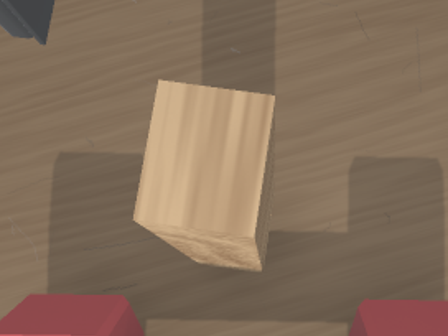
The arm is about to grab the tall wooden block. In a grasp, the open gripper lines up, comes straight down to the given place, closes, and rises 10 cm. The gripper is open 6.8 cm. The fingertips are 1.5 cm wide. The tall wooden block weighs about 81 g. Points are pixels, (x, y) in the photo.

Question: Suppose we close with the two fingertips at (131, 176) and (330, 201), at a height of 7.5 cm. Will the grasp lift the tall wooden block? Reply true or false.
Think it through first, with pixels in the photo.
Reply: Way in: clear.
The fingers overlap it by 3.1 cm from their tips.
Width at the pads: 3.2 cm
Once gripped, the pads press on it head-on.
Weight: about 81 g
Center of mass: (226, 205), 0.1 cm horizontally from the middle of where it's gripped
The pads can hold that.
Answer: true
